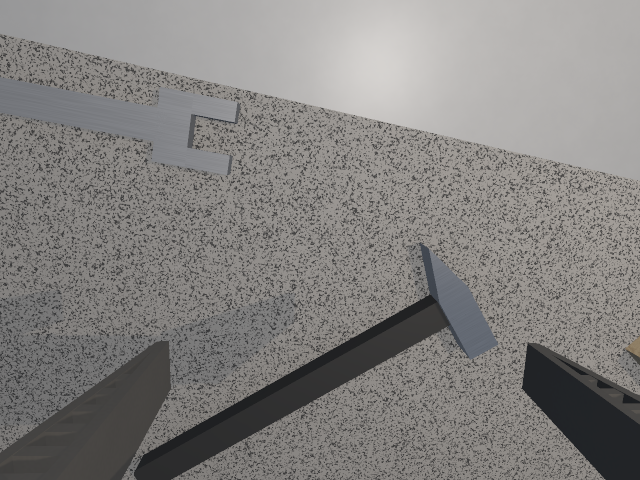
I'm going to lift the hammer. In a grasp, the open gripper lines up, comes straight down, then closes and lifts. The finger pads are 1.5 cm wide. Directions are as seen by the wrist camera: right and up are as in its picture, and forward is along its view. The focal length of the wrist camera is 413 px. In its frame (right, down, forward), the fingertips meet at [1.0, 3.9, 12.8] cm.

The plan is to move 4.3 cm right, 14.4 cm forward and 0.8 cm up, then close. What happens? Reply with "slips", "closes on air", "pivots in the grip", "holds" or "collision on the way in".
holds

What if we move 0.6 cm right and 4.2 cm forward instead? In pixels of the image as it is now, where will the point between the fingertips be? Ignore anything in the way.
[358, 334]

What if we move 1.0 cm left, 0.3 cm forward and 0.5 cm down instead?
[318, 380]

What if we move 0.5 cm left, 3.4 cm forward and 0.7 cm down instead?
[331, 358]

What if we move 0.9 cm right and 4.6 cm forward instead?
[363, 332]

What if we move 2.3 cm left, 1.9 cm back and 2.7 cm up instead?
[268, 286]

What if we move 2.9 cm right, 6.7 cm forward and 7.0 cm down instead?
[402, 471]

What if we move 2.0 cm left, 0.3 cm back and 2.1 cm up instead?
[286, 299]
